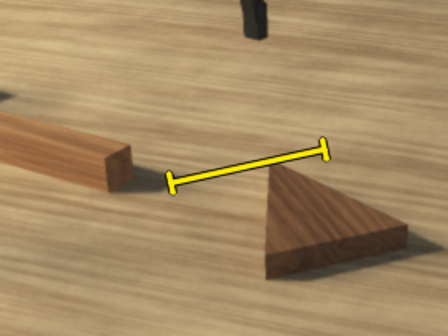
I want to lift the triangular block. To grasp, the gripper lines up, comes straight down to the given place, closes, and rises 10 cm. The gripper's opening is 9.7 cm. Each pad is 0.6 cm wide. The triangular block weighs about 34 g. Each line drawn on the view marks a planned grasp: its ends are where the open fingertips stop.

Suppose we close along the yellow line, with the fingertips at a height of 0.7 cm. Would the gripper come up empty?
Yes.
